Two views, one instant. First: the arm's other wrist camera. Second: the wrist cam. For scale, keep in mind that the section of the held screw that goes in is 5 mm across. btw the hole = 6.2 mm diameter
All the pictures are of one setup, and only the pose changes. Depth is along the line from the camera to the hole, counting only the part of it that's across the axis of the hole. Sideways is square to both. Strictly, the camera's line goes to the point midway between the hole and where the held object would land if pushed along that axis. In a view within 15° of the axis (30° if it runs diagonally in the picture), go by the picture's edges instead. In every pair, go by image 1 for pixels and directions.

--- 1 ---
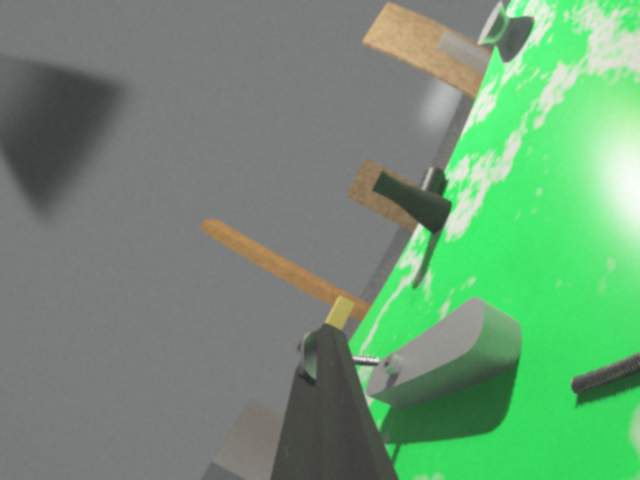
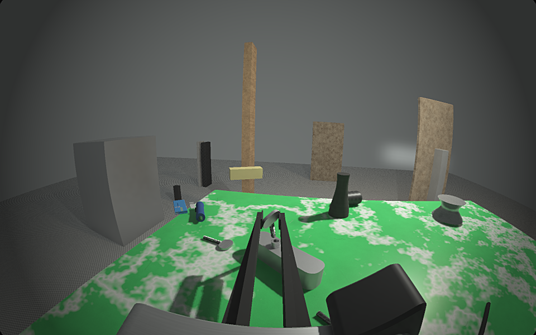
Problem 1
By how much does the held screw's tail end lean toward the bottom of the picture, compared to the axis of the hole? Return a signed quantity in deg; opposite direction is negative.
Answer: +14

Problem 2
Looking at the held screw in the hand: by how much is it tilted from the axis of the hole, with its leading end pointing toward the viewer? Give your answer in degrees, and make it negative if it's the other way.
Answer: -29

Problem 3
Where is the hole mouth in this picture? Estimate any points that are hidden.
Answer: [387, 362]

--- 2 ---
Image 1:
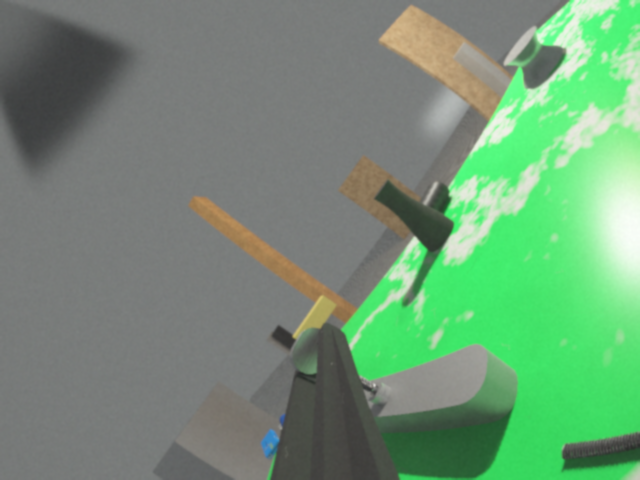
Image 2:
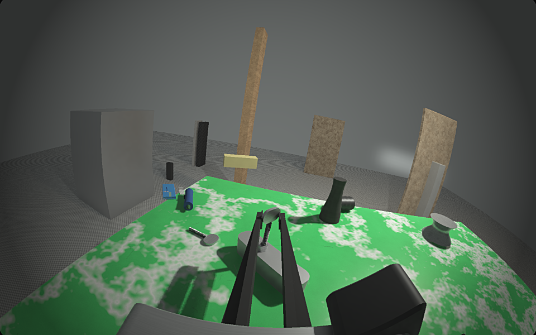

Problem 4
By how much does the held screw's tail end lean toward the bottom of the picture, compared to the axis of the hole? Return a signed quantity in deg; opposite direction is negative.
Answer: 0

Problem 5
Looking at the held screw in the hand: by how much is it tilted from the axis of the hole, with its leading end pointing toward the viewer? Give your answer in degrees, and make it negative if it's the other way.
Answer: -6

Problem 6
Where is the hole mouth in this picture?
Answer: [374, 391]

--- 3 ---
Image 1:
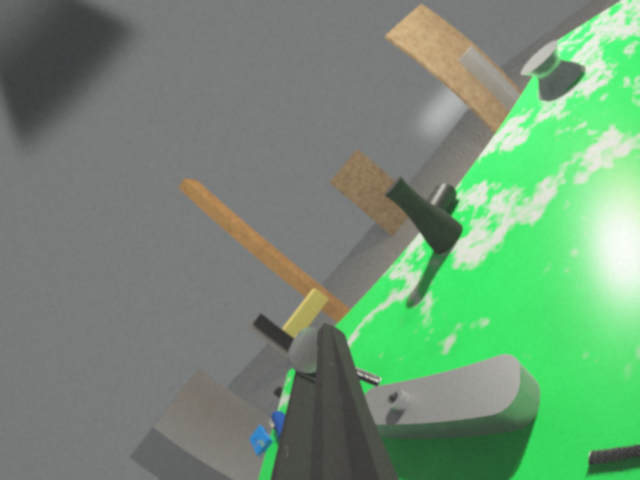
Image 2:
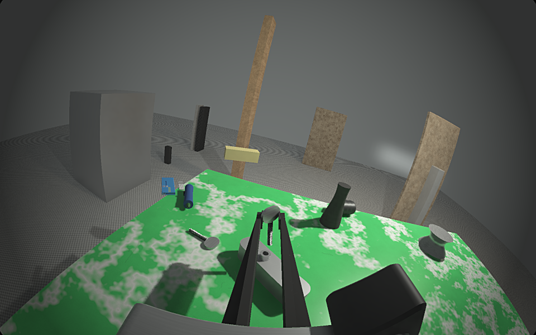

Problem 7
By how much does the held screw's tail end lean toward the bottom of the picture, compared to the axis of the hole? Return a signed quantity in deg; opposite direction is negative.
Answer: +10

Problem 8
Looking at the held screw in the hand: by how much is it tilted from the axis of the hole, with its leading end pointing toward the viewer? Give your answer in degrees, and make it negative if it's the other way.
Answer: +6

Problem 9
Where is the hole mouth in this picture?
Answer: [392, 398]
